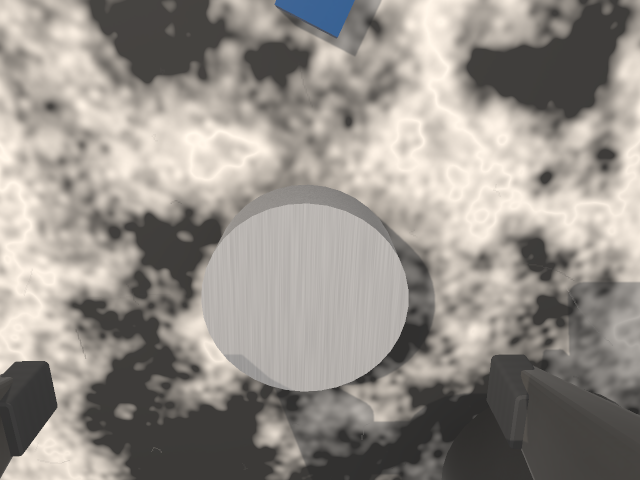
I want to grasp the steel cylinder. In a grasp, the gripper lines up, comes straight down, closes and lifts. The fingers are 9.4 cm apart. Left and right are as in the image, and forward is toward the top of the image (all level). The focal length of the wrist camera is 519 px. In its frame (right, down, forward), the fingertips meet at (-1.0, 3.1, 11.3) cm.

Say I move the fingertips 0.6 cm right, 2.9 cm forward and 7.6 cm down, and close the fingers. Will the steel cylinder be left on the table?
Yes
